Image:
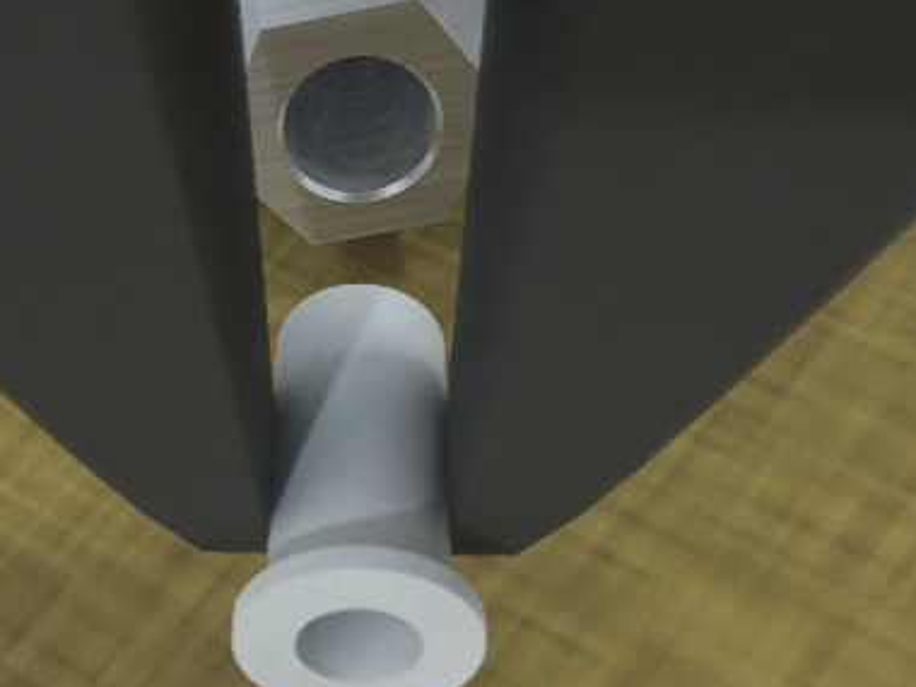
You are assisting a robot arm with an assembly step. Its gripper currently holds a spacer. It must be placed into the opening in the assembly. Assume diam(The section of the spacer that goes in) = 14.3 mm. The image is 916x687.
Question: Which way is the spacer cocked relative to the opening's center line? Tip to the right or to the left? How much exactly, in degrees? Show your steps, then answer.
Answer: Tip at (360, 351)
30 mm back along its center line: (359, 642)
If it were straight, that would be at (397, 649)
The difference has a component of 36.5 px to the left
At about 13.01 px/mm, that's 36.5 / 13.01 = 2.8 mm
Its tail end leans asin(2.8 / 30) = 5° that way, so its tip points to the right
So: right, 5°

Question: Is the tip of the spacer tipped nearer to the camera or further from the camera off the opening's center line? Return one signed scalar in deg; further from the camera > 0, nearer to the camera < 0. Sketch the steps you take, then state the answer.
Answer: If it were straight, the spacer would be seen about 47° from end-on
It's seen about 44° from end-on
Its tail end leans 47 - 44 = 3° nearer to the camera, so its tip points further from the camera
So: +3

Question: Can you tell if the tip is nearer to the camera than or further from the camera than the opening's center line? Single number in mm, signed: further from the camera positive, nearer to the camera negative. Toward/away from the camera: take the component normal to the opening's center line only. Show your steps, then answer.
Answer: Tip at (360, 351), opening at (360, 132)
Gap along the axis ≈ 27.2 mm
Pushed straight in, it lands at (333, 126)
Its miss has a component of 10.4 px nearer to the camera
Scale that way ≈ 9.31 px/mm
Offset = 10.4 / 9.31 = 1.1 mm
So: -1.1
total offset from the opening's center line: 2.7 mm
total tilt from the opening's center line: 6°
